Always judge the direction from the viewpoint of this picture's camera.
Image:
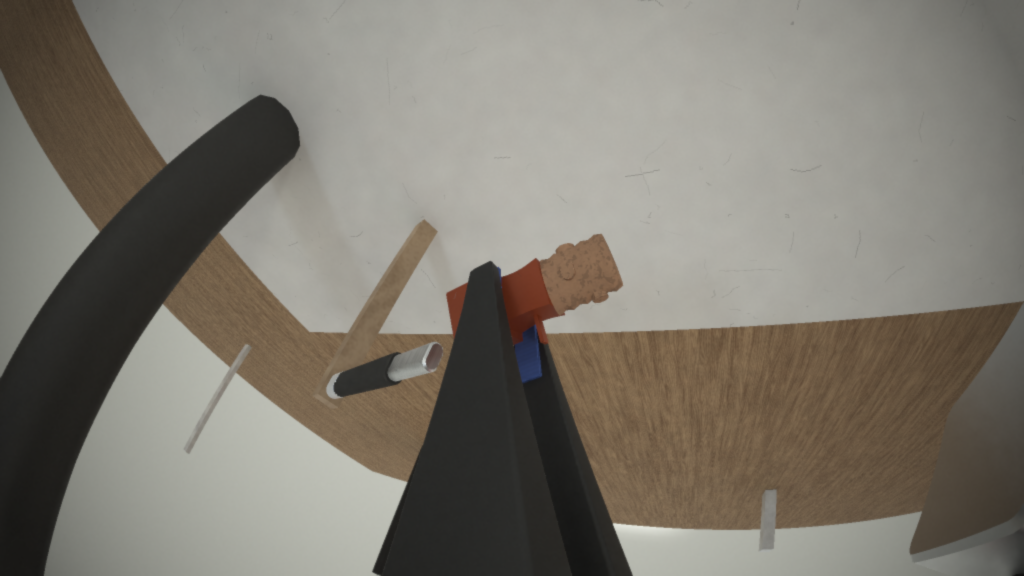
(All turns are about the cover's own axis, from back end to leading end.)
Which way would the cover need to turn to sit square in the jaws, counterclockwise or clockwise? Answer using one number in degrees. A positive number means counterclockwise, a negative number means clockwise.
-19
